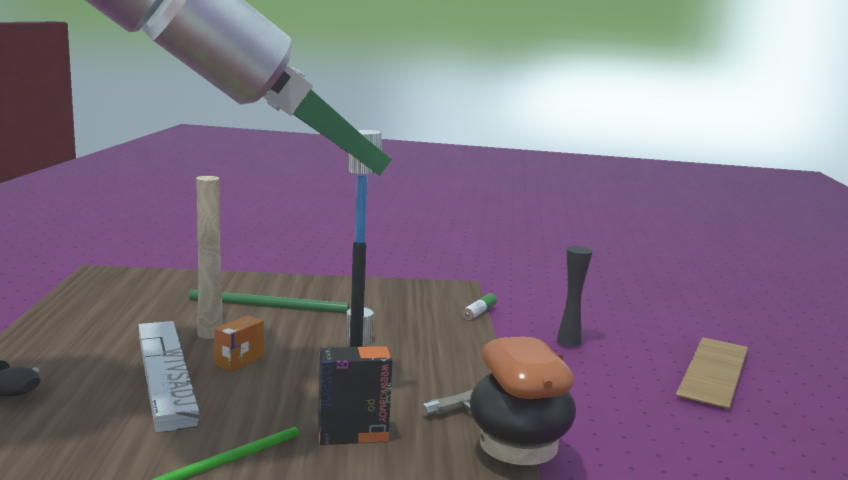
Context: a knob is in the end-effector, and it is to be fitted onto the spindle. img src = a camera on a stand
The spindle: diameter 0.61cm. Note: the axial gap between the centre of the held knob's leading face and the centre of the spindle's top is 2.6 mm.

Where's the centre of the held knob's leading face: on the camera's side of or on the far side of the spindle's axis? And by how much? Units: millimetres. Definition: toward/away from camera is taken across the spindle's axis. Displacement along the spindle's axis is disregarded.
Unclear from this view: somewhere between 5 mm to the camera's side and 7 mm to the far side. I'd look again from closer, or from another side.
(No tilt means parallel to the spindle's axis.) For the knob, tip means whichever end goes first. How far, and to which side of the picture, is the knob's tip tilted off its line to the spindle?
2.7° to the right
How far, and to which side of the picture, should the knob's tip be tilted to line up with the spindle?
2.7° to the left
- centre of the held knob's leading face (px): [364, 170]
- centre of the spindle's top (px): [362, 175]
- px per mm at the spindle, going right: 1.7
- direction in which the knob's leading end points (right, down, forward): [-0.01, 0.96, 0.26]
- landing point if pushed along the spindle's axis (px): [364, 175]
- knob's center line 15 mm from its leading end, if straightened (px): [365, 145]
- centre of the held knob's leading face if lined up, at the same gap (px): [362, 170]
